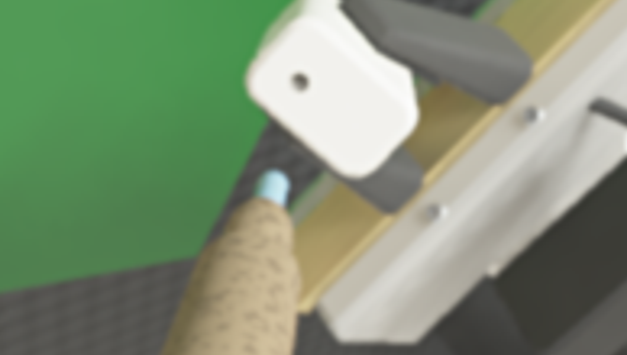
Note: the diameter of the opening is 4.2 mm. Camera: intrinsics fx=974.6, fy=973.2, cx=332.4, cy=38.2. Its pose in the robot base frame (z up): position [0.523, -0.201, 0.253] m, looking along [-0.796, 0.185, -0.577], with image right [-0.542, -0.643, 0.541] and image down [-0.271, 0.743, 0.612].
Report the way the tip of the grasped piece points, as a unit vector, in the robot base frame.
[-0.74, 0.00, -0.68]

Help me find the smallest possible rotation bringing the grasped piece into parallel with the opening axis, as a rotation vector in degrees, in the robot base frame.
[0, 0, 0]

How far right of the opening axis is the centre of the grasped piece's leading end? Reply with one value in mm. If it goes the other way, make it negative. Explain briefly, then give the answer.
Tip at (272, 184), opening at (299, 82)
Gap along the axis ≈ 51.8 mm
Pushed straight in, it lands at (299, 82)
Its miss has a component of 0.6 px left
Scale that way ≈ 5.48 px/mm
Offset = 0.6 / 5.48 = 0.1 mm
Answer: -0.1

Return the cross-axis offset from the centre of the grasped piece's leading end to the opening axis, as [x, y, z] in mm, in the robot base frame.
[0.0, -0.1, 0.0]
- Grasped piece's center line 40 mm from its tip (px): (230, 343)
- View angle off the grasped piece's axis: 22 degrees
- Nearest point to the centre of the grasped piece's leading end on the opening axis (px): (273, 184)
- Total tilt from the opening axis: 0 degrees
